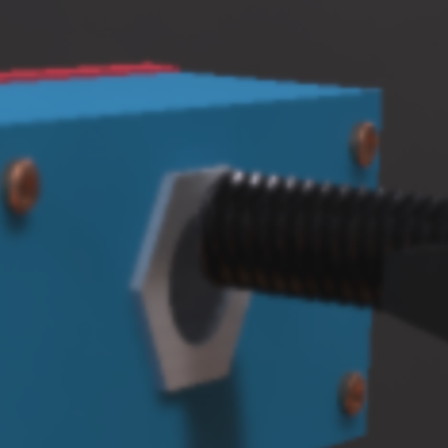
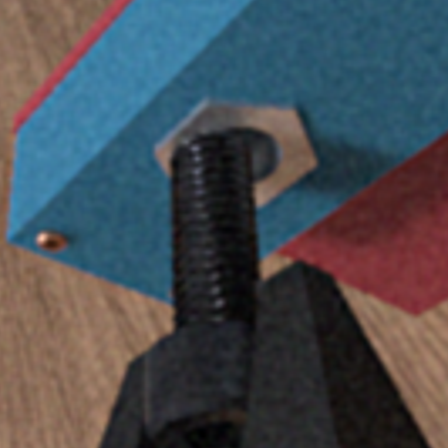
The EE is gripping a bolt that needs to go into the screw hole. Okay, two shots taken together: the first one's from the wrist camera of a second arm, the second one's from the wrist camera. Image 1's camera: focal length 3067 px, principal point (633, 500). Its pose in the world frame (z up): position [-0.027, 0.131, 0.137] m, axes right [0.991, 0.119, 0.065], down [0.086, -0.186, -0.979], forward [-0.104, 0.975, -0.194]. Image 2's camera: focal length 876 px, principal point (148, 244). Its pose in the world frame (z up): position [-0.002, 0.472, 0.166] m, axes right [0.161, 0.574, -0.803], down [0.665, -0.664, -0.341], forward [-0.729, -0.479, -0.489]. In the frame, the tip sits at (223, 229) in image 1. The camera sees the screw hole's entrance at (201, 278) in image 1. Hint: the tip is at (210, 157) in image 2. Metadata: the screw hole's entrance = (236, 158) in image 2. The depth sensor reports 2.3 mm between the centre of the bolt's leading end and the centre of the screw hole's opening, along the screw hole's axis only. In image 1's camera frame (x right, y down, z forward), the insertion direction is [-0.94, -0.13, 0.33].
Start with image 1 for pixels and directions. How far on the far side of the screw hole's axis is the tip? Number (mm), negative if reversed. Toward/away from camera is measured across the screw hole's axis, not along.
-0.8
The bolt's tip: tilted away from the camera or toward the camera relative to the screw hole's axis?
Away
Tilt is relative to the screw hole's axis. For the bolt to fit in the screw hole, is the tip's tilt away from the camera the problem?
Yes
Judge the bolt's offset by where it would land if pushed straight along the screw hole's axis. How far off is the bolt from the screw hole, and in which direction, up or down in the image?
5.0 mm up
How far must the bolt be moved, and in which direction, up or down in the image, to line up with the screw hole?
5.0 mm down
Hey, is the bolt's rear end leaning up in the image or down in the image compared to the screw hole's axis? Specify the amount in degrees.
Down, 1°
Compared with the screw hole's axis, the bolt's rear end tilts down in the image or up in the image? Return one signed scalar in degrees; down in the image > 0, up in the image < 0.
1
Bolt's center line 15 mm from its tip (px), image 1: (357, 247)
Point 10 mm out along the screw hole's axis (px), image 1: (292, 288)
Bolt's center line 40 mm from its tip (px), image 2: (223, 420)
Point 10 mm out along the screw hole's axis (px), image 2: (242, 211)
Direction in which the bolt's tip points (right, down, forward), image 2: [0.00, -0.83, 0.55]
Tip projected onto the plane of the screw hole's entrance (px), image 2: (209, 145)
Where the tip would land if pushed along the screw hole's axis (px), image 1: (203, 227)
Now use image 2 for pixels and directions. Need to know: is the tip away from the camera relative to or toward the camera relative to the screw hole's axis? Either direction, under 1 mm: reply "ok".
Toward
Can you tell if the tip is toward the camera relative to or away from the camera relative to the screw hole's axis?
Toward
